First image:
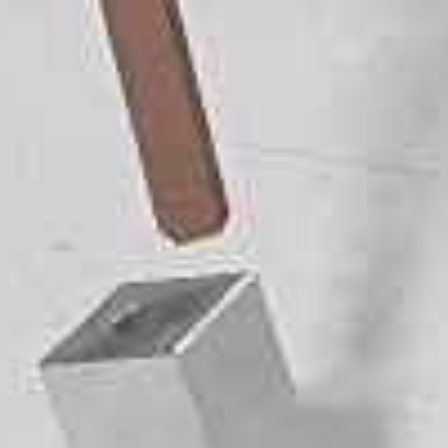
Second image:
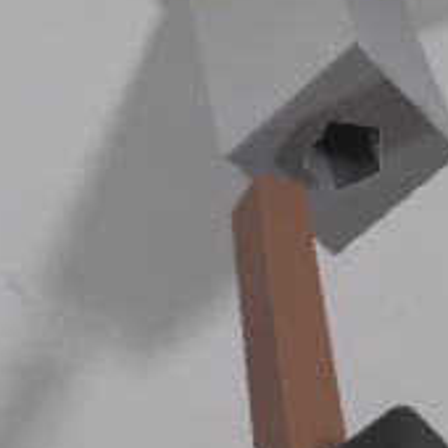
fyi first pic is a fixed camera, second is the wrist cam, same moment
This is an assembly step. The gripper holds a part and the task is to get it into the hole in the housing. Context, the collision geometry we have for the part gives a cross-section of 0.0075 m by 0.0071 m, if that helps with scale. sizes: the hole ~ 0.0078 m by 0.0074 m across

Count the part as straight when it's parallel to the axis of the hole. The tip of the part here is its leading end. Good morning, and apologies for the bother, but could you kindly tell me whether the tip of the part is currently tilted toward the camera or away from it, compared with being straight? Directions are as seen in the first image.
Away

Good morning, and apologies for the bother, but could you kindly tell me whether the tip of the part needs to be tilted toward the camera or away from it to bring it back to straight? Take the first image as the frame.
Toward

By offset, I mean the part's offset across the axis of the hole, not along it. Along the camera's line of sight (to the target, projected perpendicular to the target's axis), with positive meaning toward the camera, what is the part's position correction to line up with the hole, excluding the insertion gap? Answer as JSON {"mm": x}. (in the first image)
{"mm": 3.0}

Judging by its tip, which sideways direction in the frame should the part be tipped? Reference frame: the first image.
Right

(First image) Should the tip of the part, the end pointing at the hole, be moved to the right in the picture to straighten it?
Yes

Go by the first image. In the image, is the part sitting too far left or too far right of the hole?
Right

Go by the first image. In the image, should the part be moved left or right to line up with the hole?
Left
